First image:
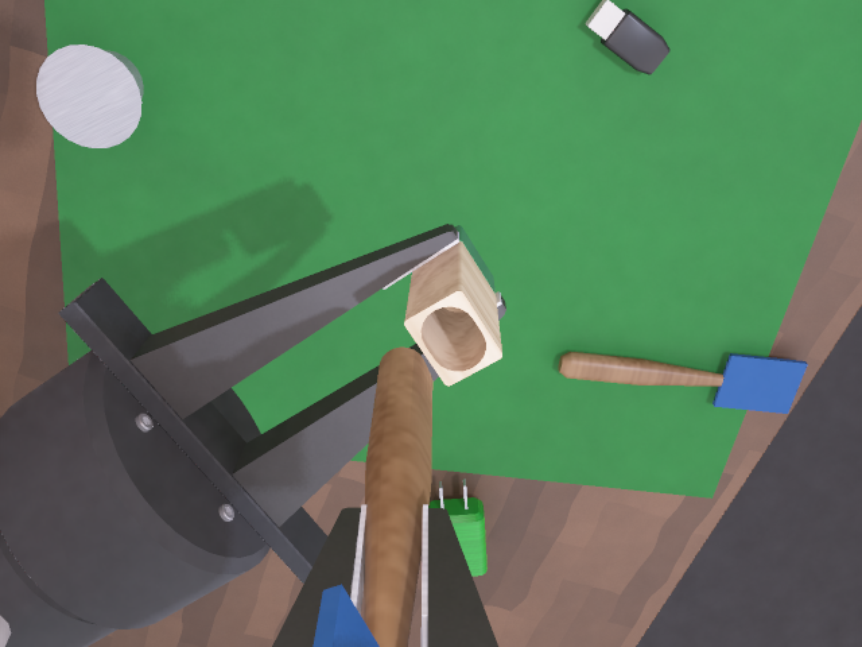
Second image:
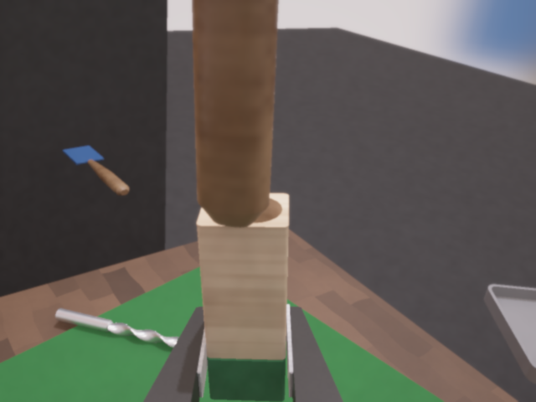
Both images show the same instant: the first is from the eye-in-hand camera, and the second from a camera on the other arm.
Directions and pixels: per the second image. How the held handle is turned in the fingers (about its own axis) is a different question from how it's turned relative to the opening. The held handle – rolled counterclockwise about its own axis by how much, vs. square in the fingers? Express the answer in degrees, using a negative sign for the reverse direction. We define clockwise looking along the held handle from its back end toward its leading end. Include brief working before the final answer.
Across its leading end, its midline runs from (212, 216) to (254, 221)
Square in the fingers, that would run from (216, 212) to (250, 225)
So it's rolled about 24° counterclockwise
So: 24

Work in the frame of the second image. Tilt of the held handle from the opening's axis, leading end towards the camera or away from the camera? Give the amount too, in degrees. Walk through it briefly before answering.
If it were straight, the held handle would be seen about 60° from end-on
It's seen about 60° from end-on
Its back end leans 60 - 60 = 0°
So: 0 deg

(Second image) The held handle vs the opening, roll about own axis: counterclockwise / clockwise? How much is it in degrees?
9 deg clockwise

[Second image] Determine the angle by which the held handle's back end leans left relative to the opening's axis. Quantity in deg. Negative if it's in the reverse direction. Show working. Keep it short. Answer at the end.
Leading end at (233, 218)
30 mm back along its center line: (234, 60)
If it were straight, that would be at (227, 60)
The difference has a component of 7.3 px right
At about 6.08 px/mm, that's 7.3 / 6.08 = 1.2 mm
Its back end leans asin(1.2 / 30) = 2° that way, so its leading end points left
So: -2

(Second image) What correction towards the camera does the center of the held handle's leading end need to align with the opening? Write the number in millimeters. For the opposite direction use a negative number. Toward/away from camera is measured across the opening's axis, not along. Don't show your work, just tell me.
-11.0

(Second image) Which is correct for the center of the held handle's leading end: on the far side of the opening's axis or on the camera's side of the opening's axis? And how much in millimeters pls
11.0 mm to the camera's side
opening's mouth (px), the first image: (453, 339)
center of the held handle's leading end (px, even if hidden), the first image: (406, 366)
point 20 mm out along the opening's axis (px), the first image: (453, 381)
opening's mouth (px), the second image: (244, 208)
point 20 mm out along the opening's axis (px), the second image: (242, 119)
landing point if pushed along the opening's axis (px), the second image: (233, 235)
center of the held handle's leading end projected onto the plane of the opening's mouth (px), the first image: (407, 358)

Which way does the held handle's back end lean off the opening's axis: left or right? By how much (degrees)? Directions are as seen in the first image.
1 deg right
